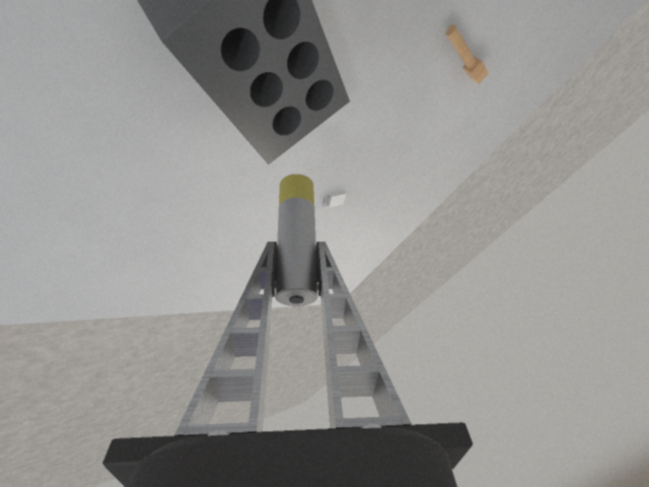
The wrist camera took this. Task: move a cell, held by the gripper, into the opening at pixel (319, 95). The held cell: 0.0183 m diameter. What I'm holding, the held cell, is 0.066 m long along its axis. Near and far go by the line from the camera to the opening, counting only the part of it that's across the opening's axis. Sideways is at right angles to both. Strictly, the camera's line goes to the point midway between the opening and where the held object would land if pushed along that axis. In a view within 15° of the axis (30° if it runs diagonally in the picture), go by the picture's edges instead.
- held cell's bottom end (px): (296, 185)
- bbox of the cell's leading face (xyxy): [279, 173, 313, 197]
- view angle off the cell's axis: 46 deg
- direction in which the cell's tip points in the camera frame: [-0.05, -0.83, 0.55]
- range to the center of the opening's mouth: 21.4 cm
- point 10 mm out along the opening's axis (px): (328, 104)
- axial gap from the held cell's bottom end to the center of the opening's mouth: 44.2 mm
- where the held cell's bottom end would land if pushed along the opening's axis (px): (263, 139)
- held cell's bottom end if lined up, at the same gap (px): (360, 137)
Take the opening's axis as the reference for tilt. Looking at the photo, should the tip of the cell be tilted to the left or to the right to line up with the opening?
To the left.
